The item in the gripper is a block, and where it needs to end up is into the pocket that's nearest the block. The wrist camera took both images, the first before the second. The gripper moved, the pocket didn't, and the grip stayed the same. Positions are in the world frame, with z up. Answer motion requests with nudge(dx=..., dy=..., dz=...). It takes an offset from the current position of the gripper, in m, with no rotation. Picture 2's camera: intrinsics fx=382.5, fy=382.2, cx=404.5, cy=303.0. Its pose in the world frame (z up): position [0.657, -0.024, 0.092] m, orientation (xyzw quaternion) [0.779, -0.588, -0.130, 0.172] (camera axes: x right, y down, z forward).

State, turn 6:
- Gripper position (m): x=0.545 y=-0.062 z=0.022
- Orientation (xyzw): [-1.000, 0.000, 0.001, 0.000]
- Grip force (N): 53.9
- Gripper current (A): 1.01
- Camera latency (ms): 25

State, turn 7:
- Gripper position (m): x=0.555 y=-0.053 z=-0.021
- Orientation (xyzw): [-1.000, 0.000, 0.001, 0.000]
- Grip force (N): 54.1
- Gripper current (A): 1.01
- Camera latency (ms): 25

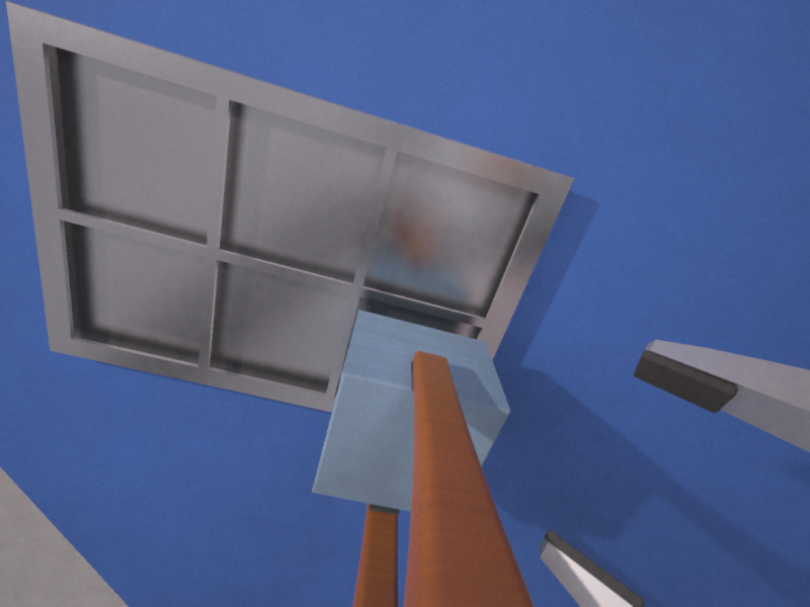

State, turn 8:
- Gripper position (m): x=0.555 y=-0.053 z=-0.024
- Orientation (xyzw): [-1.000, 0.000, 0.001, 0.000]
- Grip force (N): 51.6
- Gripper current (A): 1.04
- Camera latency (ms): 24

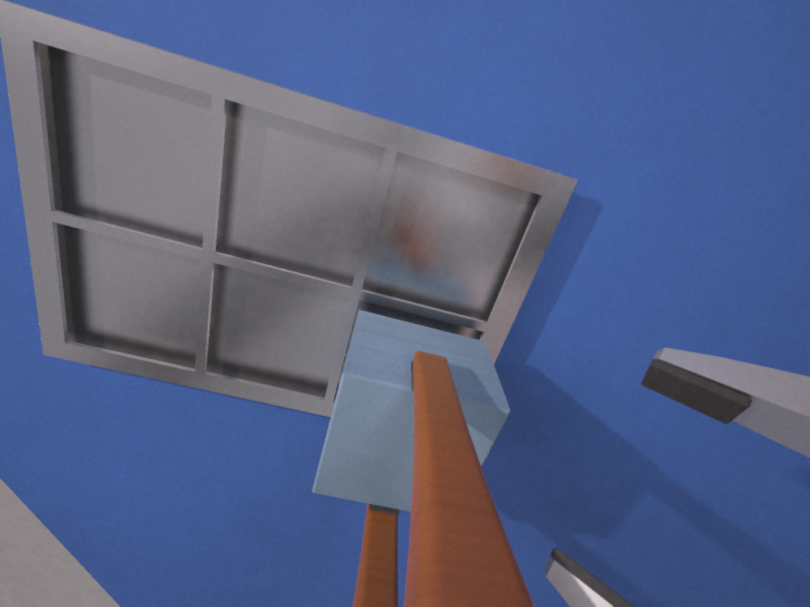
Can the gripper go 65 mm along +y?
nudge(dx=0.000, dy=0.065, dz=0.000)
